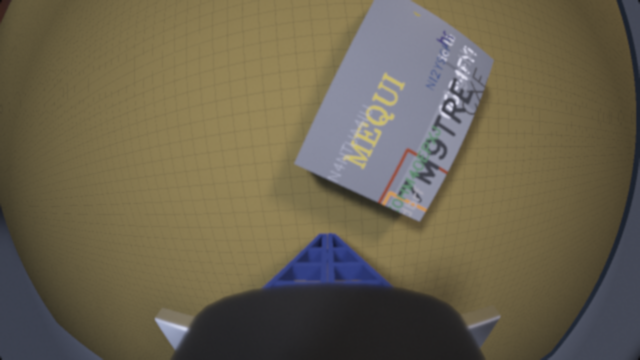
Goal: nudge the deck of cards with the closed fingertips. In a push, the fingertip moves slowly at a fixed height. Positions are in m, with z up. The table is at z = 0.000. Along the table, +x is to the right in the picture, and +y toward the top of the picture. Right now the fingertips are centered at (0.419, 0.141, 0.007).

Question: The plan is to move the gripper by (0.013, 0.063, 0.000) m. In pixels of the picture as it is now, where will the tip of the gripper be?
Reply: (356, 116)

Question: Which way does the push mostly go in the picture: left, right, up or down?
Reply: up

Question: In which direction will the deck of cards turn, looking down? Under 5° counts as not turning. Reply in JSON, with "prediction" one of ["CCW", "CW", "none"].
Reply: {"prediction": "CW"}

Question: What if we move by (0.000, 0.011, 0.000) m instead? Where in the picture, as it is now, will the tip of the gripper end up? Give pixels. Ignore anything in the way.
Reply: (327, 220)
